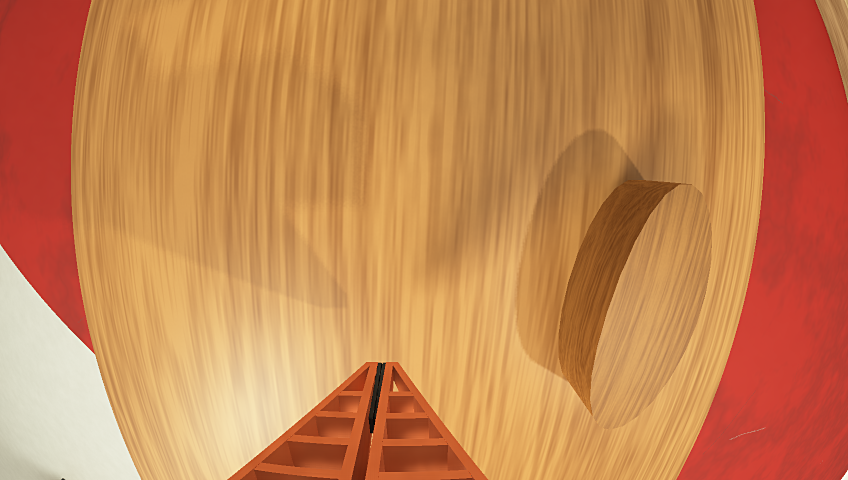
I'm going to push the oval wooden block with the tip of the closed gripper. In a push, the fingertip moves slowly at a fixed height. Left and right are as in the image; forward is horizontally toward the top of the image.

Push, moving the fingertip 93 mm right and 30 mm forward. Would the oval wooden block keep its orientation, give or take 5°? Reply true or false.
false

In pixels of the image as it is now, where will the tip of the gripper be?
[683, 260]

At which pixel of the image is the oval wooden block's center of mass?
[632, 302]

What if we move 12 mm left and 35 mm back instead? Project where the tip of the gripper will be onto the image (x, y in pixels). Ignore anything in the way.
[352, 456]
